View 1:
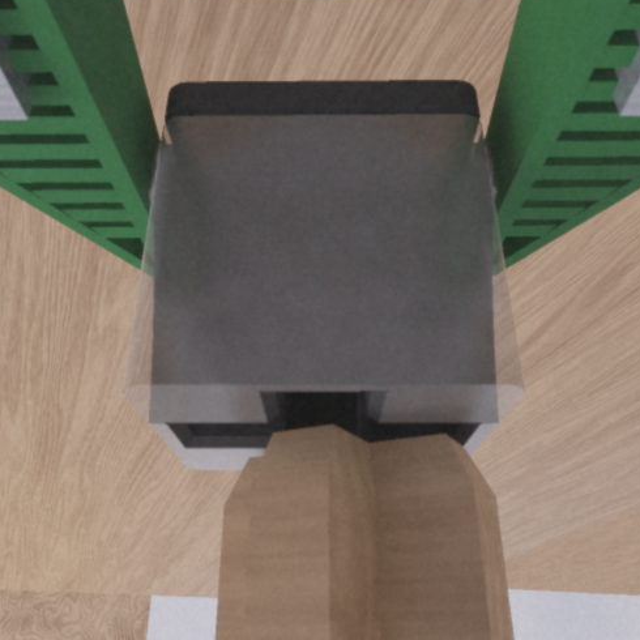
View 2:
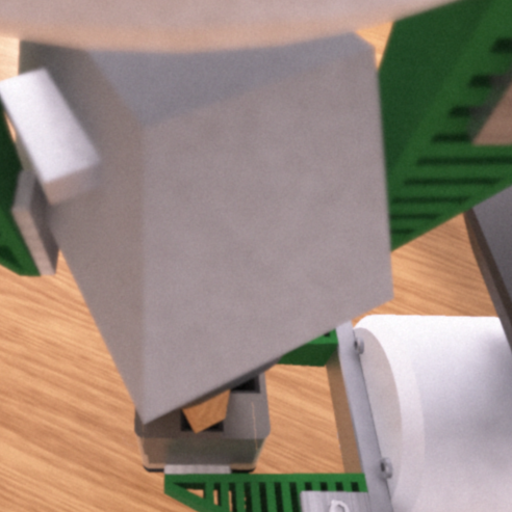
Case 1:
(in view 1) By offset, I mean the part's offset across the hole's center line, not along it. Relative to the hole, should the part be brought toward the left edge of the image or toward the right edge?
It should be brought toward the left edge.
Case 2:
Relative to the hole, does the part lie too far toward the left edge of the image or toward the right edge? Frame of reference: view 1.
It lies too far toward the right edge.
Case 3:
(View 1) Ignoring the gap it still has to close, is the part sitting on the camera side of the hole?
No
